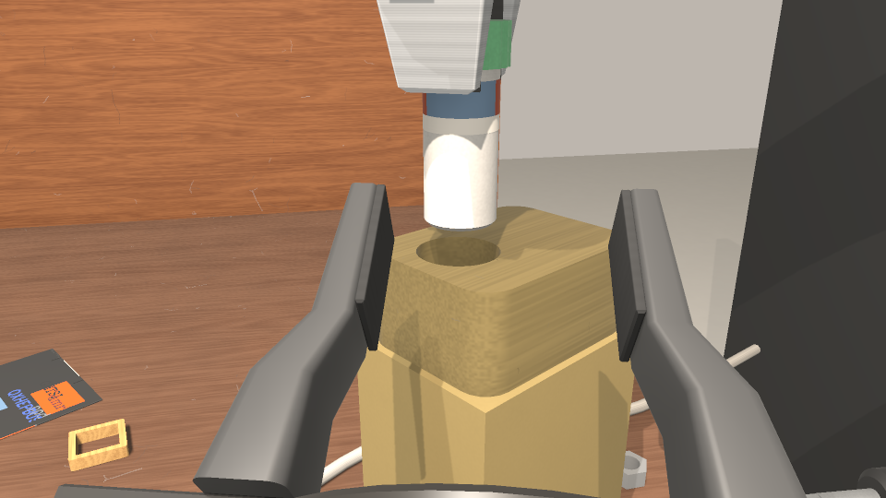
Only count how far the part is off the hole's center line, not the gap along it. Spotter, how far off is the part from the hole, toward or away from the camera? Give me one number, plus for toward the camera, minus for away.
-1 mm
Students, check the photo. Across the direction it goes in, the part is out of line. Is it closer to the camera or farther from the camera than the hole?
Farther
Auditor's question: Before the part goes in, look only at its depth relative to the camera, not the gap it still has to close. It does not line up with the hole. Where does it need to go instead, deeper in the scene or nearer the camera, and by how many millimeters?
Nearer the camera, 1 mm
